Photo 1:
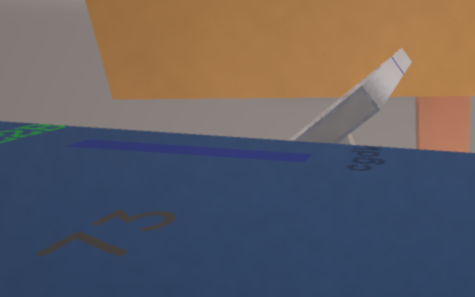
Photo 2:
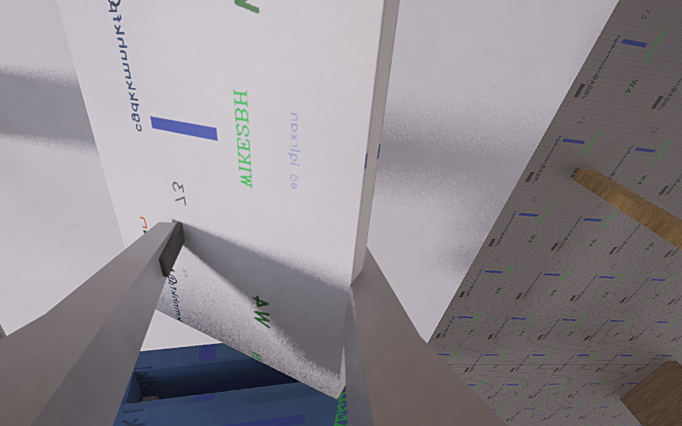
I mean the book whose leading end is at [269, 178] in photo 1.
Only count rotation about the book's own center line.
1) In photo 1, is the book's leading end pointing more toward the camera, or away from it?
Toward
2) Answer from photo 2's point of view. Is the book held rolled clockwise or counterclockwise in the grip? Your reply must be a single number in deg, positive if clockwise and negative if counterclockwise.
28.5
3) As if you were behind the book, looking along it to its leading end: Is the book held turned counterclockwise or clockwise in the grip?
Clockwise
